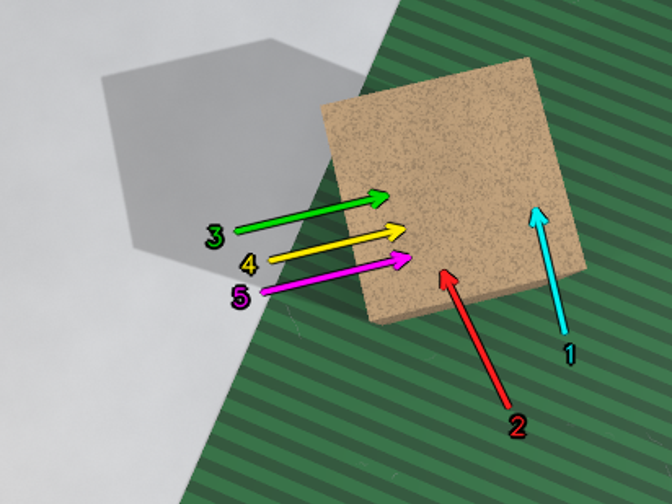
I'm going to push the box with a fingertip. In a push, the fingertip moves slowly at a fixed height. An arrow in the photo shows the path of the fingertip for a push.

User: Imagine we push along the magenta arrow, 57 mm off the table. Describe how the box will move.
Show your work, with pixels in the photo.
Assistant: The push goes from (263, 292) to (407, 257).
In the photo, it goes mostly right.
The center of mass is at (446, 208). Projected to the push's height, it's at (447, 202).
The push's line passes below the center of mass.
Pushing right, below the center of mass, turns it counterclockwise.
Answer: It slides, and turns counterclockwise by about 20° (seen from above).
